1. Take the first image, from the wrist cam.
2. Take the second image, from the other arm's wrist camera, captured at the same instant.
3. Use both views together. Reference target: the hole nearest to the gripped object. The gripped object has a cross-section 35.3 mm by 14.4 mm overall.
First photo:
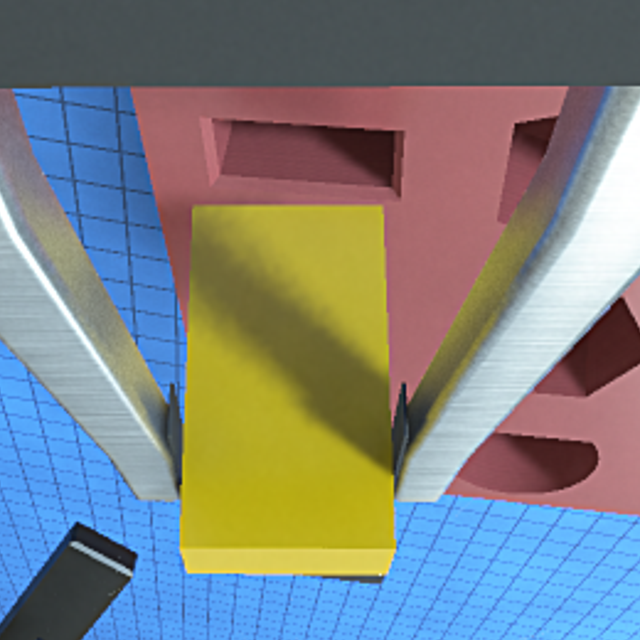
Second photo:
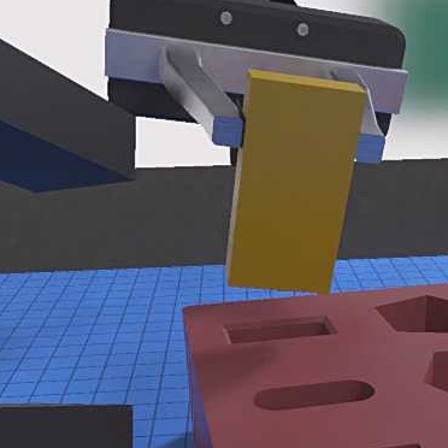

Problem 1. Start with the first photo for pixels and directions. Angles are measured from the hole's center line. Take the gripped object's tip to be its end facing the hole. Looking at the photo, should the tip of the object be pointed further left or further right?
It should be pointed further right.
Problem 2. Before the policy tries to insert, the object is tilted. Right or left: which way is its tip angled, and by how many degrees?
Left, 9 degrees
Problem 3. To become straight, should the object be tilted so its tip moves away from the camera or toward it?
It should be tilted so its tip moves away from the camera.
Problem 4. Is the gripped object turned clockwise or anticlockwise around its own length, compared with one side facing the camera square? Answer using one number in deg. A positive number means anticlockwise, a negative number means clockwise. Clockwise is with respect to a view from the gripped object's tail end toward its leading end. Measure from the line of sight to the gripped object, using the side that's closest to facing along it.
0
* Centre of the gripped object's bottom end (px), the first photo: (287, 228)
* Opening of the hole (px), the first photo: (302, 160)
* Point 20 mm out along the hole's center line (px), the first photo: (287, 237)
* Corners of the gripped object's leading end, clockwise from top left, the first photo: (192, 205), (383, 204), (376, 249), (198, 249)
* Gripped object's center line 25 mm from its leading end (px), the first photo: (287, 342)
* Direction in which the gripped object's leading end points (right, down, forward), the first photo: [0.01, -0.93, 0.36]
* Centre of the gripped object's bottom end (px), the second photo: (276, 282)
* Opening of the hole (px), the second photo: (279, 329)
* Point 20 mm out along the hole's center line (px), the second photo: (277, 275)
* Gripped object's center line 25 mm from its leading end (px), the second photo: (287, 213)
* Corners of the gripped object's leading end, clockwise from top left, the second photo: (225, 269), (322, 277), (329, 294), (228, 286)
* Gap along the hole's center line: 17.7 mm
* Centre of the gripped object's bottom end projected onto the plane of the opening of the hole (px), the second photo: (278, 329)
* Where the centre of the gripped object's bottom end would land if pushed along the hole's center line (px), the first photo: (301, 160)
